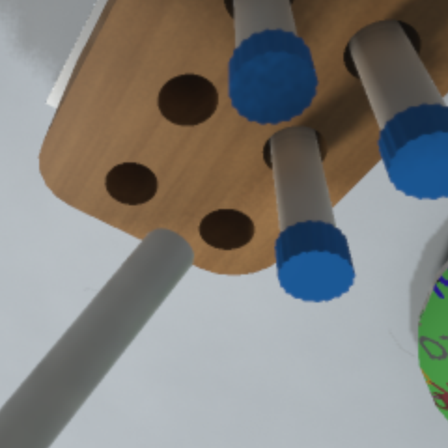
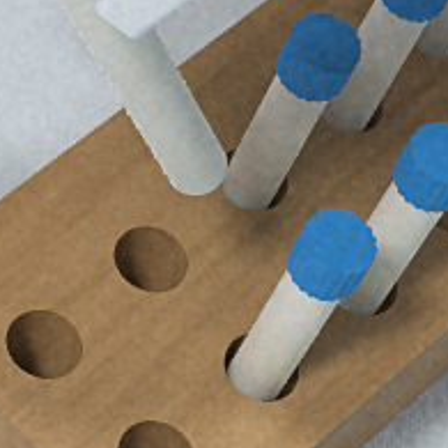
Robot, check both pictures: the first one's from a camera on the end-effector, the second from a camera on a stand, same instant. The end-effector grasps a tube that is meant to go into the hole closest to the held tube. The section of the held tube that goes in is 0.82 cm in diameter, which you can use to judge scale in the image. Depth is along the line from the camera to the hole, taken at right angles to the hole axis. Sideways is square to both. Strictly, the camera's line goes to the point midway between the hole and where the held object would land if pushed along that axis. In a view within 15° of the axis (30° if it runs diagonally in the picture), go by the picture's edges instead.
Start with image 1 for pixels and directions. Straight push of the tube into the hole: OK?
No. Tilt the tube's tail end 27.3 deg to the right and 15.2 deg toward the viewer, pivoting on its tip. Shift the tube 7 mm toward the viewer. Then guide it straight in.
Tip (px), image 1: (172, 245)
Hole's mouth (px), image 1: (187, 100)
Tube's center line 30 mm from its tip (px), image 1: (56, 389)
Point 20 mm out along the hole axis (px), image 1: (182, 154)
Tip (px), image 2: (199, 170)
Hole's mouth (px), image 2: (151, 259)
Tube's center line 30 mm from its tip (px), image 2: (136, 63)
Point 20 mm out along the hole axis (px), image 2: (187, 188)
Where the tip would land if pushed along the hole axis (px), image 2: (134, 298)
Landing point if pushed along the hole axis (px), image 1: (182, 134)
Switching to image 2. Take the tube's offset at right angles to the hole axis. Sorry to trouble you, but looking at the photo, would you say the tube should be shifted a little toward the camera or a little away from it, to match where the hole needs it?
away
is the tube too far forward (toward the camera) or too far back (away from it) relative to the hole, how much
too far forward, 7 mm
